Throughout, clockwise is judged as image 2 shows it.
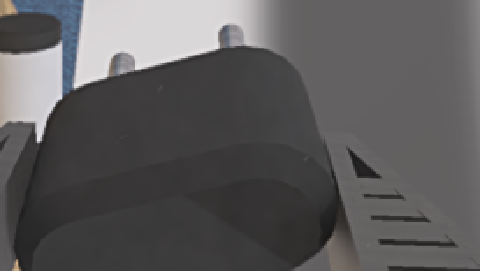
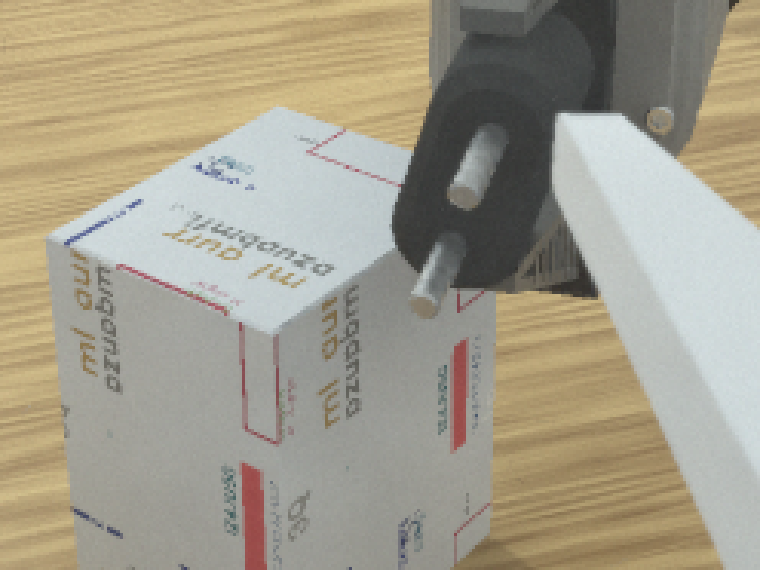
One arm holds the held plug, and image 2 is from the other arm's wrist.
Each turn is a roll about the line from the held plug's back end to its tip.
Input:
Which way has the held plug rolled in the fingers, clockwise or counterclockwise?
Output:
clockwise
